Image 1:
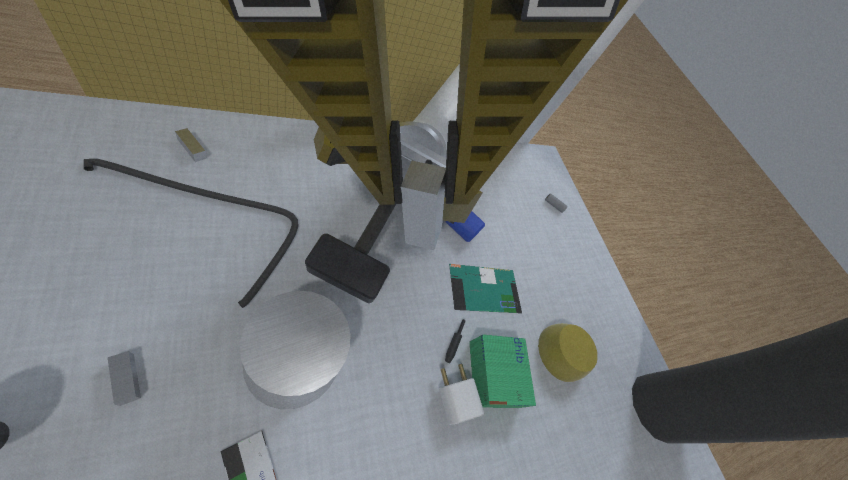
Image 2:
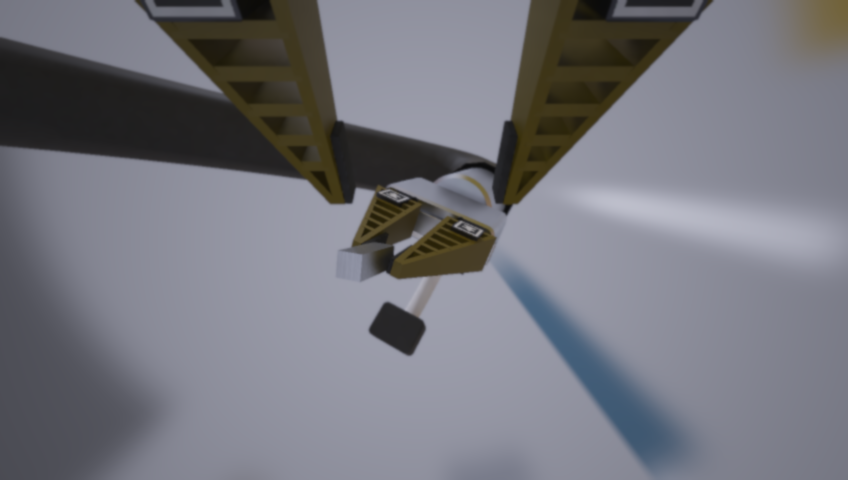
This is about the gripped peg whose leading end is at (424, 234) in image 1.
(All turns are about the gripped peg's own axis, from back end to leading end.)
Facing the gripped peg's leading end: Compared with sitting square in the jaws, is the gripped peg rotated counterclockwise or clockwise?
Counterclockwise

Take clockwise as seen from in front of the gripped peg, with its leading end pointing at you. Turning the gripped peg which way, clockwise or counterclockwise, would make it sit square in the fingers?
Clockwise
